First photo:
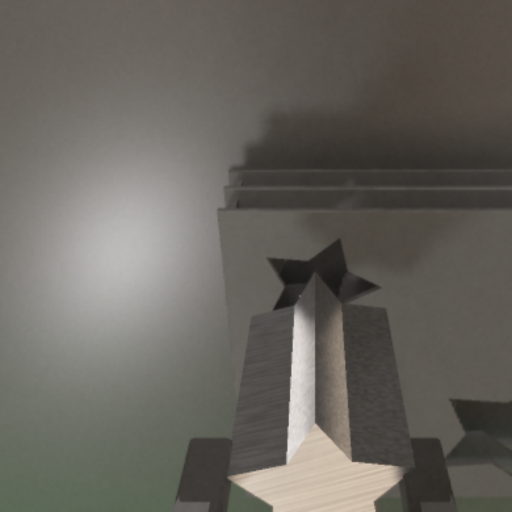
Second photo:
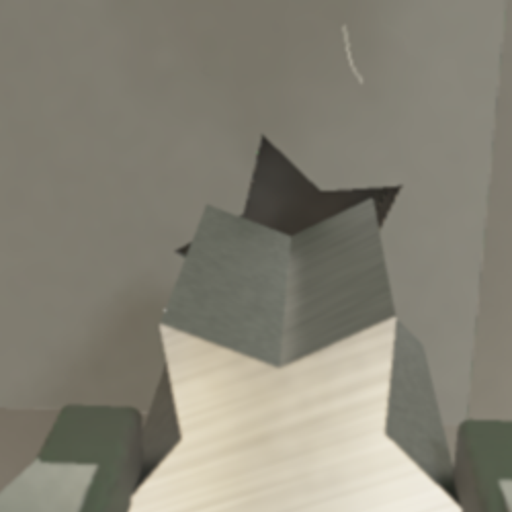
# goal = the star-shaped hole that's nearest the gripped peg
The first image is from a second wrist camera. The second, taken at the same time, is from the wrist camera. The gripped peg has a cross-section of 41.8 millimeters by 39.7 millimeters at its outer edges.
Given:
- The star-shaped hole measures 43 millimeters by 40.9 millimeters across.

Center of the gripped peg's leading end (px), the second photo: [293, 309]
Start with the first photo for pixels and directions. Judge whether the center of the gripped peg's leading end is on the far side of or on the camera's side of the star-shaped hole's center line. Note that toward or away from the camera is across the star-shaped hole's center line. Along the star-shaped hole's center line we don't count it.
Camera's side
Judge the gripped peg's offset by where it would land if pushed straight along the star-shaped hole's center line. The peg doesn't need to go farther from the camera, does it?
Yes, it does.
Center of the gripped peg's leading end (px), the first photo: [320, 329]
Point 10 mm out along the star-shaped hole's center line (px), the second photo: [296, 268]
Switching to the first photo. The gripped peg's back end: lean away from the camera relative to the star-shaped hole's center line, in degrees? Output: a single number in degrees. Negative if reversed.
-4
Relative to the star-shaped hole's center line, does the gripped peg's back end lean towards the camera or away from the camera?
Towards
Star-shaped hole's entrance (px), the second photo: [297, 255]
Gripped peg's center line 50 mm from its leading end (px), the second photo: [285, 443]
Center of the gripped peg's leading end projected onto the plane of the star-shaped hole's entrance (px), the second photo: [296, 274]
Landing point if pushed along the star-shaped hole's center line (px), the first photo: [319, 280]
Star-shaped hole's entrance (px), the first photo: [319, 287]
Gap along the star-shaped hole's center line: 24.7 mm
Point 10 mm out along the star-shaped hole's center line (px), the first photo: [319, 306]
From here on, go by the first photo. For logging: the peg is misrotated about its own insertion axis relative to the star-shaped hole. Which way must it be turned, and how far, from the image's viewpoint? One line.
clockwise 22 degrees
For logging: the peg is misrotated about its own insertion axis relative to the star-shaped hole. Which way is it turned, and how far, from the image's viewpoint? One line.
counterclockwise 22 degrees
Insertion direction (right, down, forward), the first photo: [0.00, -0.50, 0.87]
